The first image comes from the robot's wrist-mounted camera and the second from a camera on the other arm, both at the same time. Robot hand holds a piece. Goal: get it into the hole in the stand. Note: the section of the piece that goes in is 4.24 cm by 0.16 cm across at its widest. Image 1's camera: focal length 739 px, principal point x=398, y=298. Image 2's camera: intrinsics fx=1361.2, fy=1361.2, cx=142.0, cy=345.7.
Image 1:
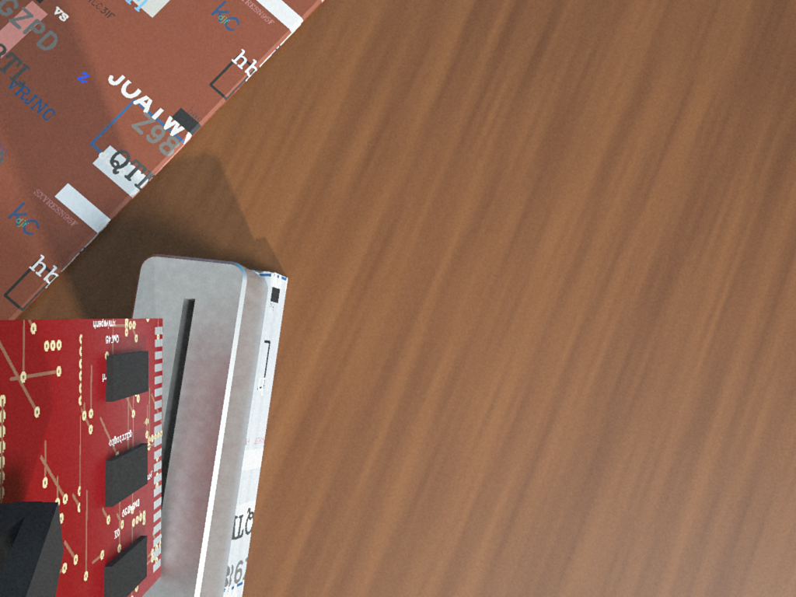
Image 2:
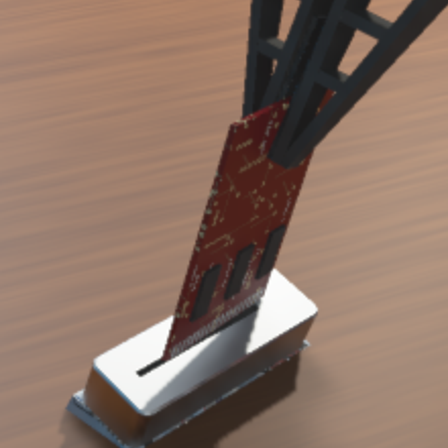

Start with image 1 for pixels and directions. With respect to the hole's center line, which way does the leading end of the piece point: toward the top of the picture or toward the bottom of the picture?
Up

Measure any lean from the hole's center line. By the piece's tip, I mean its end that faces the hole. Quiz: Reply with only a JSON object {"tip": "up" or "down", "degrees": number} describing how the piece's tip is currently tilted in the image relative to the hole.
{"tip": "up", "degrees": 7.4}

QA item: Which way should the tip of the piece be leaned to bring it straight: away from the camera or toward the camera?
The tip should be leaned 6.2° toward the camera.

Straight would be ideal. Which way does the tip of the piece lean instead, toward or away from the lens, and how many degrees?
Away from the lens, 6.2°

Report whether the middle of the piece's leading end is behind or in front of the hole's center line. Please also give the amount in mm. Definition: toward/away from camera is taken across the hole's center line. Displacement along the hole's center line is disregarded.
Behind, 1.2 mm

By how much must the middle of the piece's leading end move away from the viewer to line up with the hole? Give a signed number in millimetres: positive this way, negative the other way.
-1.2

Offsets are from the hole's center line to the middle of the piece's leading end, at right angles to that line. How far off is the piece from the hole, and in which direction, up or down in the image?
3.7 mm down

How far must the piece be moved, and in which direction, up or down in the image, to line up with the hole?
3.7 mm up

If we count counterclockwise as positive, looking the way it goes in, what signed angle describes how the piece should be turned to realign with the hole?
-6.7°
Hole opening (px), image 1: x=169, y=422
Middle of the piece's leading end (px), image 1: x=157, y=446
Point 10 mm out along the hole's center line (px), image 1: x=142, y=424
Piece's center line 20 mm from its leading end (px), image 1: x=110, y=471
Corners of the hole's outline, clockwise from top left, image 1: x=184, y=297, x=195, y=298, x=154, y=553, x=143, y=551
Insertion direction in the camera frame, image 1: [0.12, 0.14, 0.98]
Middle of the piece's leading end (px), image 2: x=214, y=326
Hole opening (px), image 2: x=199, y=339
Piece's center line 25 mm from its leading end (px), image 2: x=241, y=242
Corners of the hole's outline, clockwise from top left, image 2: x=134, y=372, x=254, y=303, x=260, y=308, x=140, y=377
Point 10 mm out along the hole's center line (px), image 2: x=211, y=311
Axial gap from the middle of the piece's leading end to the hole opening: 2.7 mm
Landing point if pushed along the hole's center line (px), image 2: x=211, y=333
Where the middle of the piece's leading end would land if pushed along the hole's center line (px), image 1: x=164, y=445

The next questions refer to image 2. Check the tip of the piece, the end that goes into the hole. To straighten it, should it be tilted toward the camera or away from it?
Away from it
